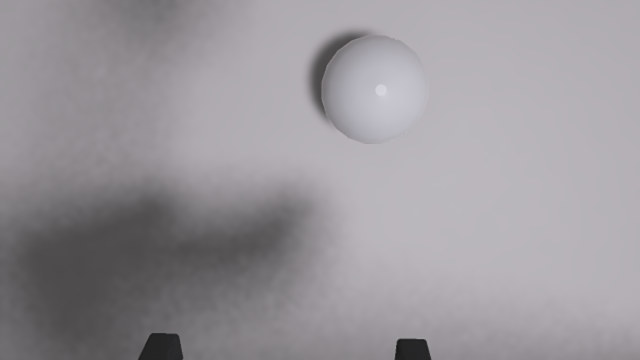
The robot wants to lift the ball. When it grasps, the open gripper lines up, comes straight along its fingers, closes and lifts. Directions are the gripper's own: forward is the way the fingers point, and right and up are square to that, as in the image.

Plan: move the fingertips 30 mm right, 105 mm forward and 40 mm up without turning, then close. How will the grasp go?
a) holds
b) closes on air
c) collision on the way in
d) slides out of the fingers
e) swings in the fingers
d

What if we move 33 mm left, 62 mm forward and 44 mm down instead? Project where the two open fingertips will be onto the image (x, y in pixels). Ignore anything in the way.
[166, 306] and [296, 309]

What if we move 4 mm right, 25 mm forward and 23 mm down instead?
[223, 337] and [390, 340]

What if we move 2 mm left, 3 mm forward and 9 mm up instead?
[173, 315] and [389, 320]

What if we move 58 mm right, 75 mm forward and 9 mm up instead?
[367, 194] and [507, 196]

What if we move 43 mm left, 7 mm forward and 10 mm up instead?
[37, 296] and [244, 301]

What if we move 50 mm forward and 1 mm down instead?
[223, 244] and [376, 247]

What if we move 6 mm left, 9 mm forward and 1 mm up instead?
[171, 317] and [371, 321]

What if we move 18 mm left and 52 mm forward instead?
[178, 239] and [330, 242]
